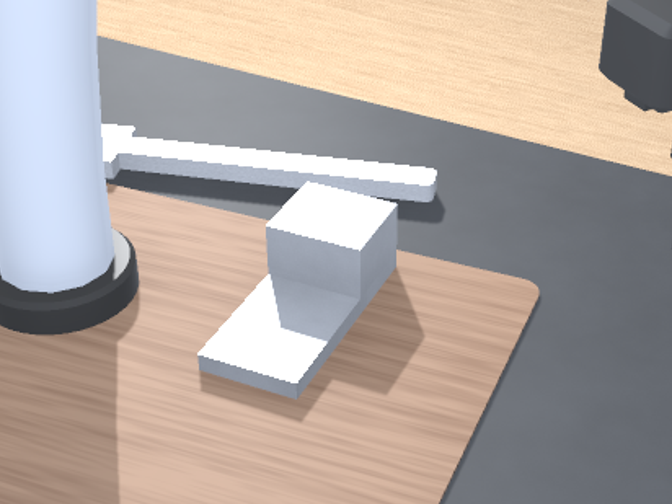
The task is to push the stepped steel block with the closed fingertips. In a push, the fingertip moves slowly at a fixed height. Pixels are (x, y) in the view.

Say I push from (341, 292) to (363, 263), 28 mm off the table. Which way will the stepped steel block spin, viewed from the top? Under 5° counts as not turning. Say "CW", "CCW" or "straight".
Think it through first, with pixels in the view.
In the view, it goes mostly up.
The center of mass is at (319, 269). Projected to the push's height, it's at (319, 254).
The push's line passes right of the center of mass.
Pushing up, right of the center of mass, turns it counterclockwise.
Answer: CCW
